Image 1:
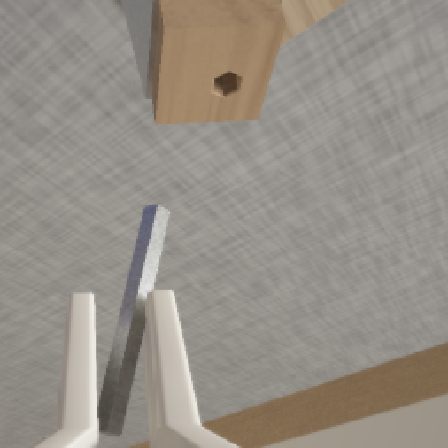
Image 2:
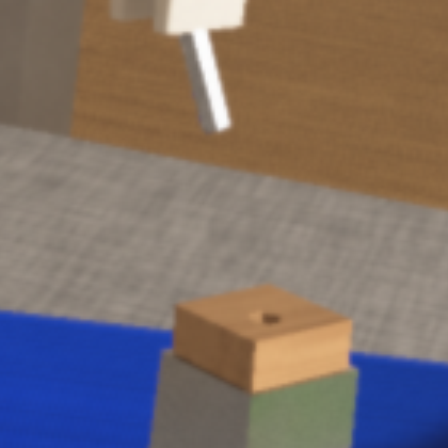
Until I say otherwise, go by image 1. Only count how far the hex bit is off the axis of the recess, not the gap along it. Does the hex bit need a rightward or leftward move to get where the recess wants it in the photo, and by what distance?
Rightward, 16.7 mm

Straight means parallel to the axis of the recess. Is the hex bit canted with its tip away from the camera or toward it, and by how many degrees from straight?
Tip toward the camera, 7°

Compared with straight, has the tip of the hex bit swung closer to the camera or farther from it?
closer

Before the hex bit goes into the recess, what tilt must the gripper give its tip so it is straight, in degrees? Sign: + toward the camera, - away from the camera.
-7°

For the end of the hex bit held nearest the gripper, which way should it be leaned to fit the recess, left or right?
right

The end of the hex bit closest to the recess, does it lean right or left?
It leans right.

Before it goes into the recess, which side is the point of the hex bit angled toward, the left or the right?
It's angled toward the right.
